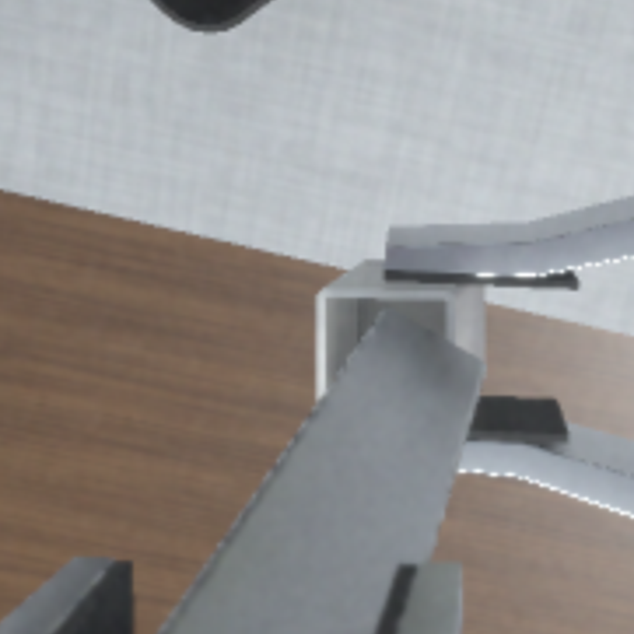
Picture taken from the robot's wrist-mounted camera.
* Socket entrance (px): (386, 360)
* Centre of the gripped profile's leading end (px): (407, 386)
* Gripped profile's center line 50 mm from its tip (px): (355, 493)
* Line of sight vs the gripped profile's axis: 17°
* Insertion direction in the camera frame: [0.13, -0.02, 0.99]
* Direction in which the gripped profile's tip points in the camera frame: [0.03, -0.02, 1.00]
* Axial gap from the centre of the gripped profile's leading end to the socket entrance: 3.6 mm
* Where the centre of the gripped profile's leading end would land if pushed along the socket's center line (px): (412, 380)
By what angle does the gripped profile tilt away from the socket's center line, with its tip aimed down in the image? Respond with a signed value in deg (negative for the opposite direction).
0
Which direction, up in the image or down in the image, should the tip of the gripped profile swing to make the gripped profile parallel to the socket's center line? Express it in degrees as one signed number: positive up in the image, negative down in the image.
0
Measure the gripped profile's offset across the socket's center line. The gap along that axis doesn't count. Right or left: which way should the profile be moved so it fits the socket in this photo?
left
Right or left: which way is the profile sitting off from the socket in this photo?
right
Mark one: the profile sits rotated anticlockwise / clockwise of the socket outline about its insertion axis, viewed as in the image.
clockwise
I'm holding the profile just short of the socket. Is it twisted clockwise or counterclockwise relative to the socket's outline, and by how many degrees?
Clockwise, 30 degrees.
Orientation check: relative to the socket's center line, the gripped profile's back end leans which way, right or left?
Right
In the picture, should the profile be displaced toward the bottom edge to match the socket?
No
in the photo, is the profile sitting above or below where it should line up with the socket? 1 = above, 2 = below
2
